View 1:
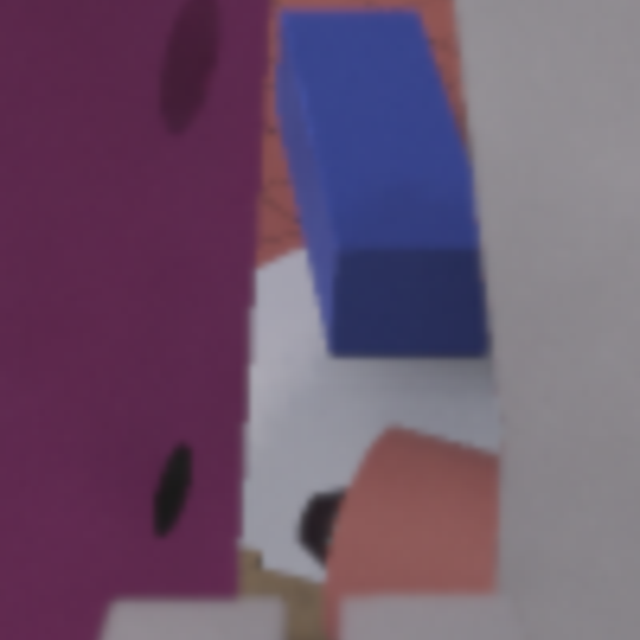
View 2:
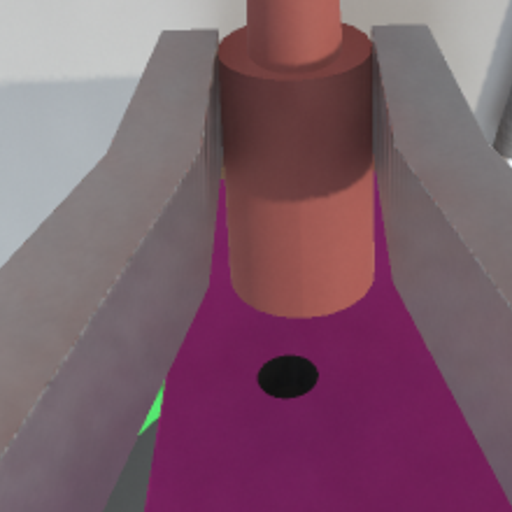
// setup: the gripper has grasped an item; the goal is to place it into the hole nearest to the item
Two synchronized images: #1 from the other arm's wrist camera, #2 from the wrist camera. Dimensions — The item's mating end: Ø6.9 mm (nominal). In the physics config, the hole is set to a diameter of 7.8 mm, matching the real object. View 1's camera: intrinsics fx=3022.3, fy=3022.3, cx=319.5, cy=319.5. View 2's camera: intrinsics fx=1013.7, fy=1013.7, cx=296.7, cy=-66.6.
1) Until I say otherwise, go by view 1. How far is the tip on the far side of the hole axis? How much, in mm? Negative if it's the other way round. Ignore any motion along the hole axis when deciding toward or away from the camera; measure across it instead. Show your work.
View 1: tip at (308, 519), hole at (173, 490)
View 2: tip at (303, 304), hole at (287, 376)
Let g be the gap along the axis, d the offset away from view 1's camera, and s the offset downward in view 1
s ≈ -0.6 mm
In view 1 it looks 10.6 mm out along the axis: 0.94 g + 0.33 d = 10.6
In view 2 it looks 2.5 mm across the axis (right is positive): -0.79 d + 0.61 s = 2.5
Solving: g = 12.6 mm, d = -3.6 mm
So: -3.6

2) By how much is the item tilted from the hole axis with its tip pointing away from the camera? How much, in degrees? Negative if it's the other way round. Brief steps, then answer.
If it were straight, the item would be seen about 73° from end-on
It's seen about 72° from end-on
Its rear end leans 73 - 72 = 1° toward the camera, so its tip points away from the camera
So: 1
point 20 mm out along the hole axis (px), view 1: (408, 555)
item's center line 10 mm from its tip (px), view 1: (428, 554)
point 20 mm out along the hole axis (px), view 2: (278, 240)
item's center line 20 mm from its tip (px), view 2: (298, 158)
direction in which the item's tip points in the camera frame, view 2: [0.03, 0.96, 0.29]
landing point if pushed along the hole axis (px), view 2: (308, 389)
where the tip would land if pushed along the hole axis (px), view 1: (160, 479)
